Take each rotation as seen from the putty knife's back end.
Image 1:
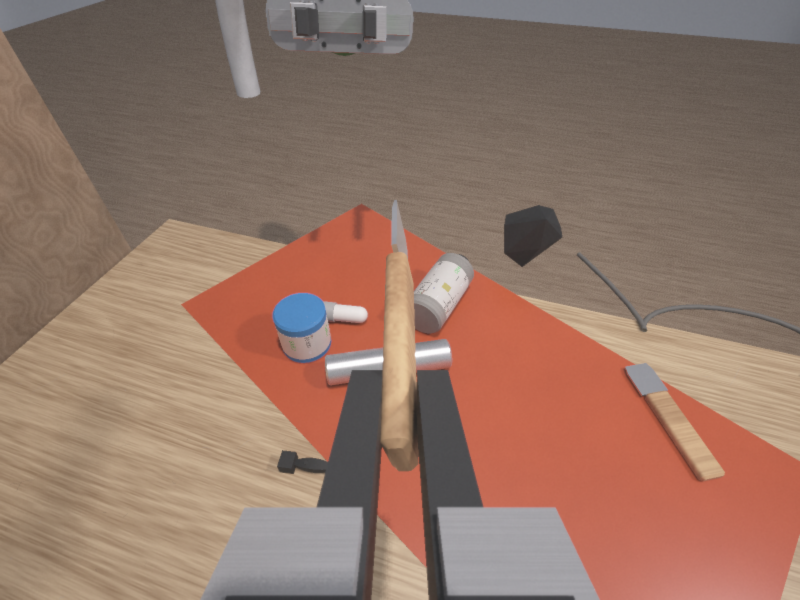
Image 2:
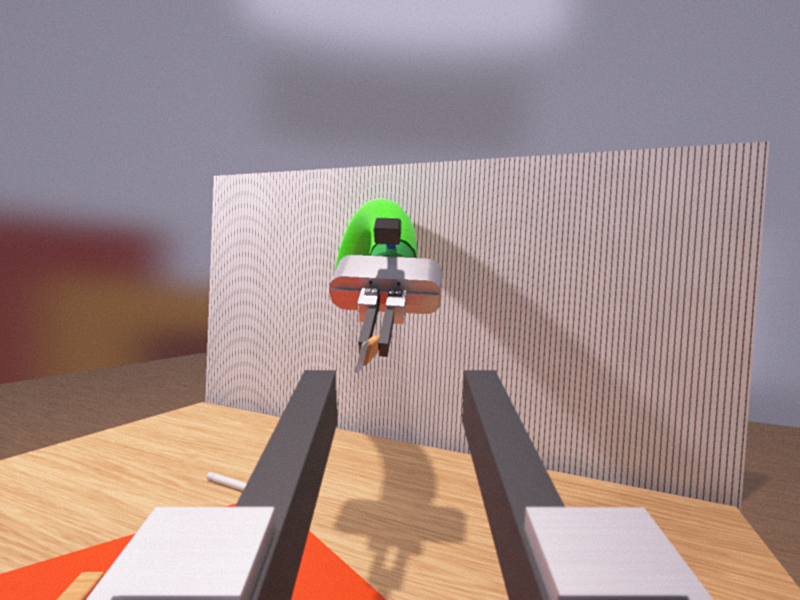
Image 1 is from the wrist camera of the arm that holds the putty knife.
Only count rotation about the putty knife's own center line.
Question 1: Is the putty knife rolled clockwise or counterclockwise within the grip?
counterclockwise
